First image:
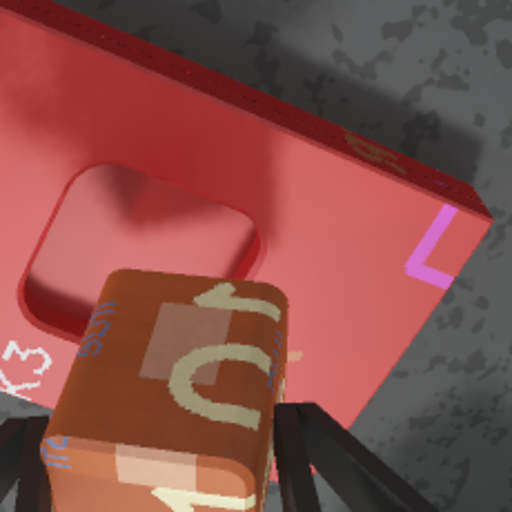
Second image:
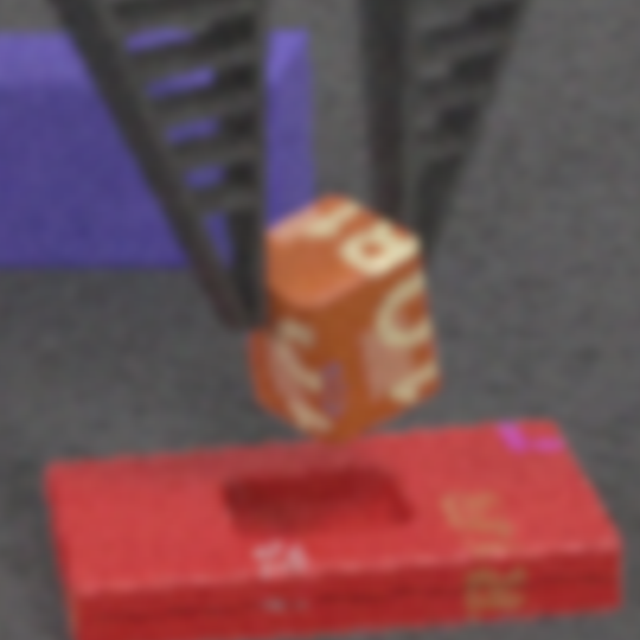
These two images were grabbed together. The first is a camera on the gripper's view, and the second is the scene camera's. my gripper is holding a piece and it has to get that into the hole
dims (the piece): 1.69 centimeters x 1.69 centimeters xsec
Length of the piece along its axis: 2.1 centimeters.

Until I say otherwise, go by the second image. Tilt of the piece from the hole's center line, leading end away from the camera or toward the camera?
Away
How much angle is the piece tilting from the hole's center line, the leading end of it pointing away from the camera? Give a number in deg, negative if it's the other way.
15
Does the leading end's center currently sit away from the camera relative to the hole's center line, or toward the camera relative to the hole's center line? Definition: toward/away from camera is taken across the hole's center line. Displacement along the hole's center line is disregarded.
Away
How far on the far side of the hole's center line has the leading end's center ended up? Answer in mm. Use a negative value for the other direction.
3.3
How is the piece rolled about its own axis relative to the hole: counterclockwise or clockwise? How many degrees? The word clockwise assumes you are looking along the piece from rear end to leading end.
28° counterclockwise
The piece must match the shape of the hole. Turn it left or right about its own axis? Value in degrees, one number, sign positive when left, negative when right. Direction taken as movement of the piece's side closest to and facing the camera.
28
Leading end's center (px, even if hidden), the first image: (198, 338)
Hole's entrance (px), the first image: (140, 273)
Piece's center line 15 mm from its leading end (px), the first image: (164, 461)
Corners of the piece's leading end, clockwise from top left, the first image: (111, 267), (283, 284), (279, 402), (124, 384)
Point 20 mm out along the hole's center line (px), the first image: (143, 395)
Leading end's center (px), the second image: (348, 394)
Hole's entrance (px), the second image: (316, 501)
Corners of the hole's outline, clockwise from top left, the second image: (218, 478), (391, 463), (418, 525), (238, 540)
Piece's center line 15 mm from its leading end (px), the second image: (329, 290)
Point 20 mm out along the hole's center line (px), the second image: (311, 343)
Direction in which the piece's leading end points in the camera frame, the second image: [0.25, 0.75, 0.61]
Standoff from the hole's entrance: 12.2 mm
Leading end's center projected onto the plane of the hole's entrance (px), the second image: (351, 490)
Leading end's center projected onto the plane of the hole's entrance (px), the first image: (191, 269)
